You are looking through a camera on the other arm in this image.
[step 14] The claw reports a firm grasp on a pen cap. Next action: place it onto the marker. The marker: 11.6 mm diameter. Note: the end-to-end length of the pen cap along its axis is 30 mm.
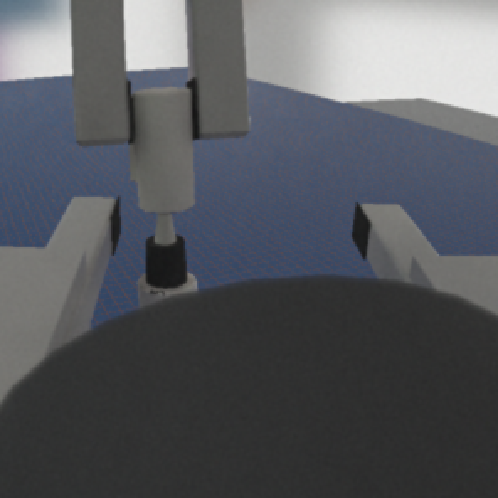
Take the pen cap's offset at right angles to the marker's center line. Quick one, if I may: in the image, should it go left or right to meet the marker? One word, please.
left
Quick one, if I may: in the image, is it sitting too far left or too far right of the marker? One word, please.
right
